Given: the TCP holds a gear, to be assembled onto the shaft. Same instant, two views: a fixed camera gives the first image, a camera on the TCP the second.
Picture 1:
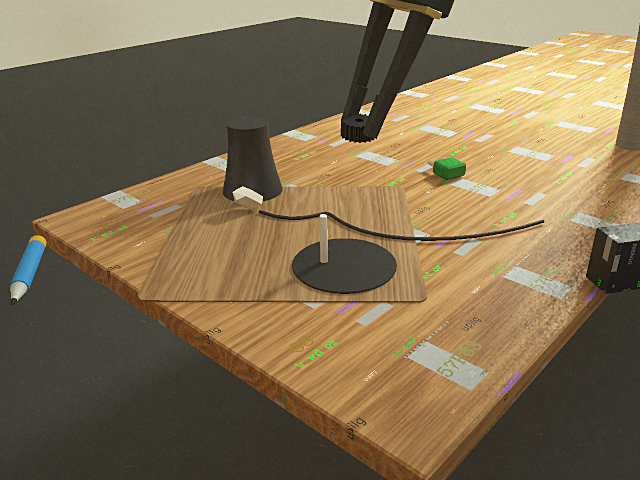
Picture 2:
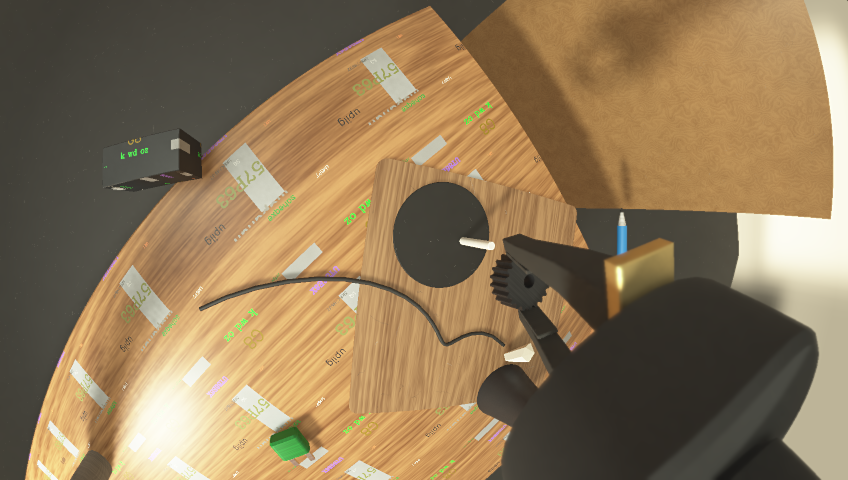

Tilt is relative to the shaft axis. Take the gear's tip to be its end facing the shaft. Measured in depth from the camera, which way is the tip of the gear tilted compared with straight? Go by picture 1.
Away from the camera
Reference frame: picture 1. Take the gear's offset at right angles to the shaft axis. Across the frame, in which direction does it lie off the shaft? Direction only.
right
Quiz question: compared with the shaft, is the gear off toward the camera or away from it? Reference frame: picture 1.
Away from it
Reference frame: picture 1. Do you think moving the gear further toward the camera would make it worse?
No
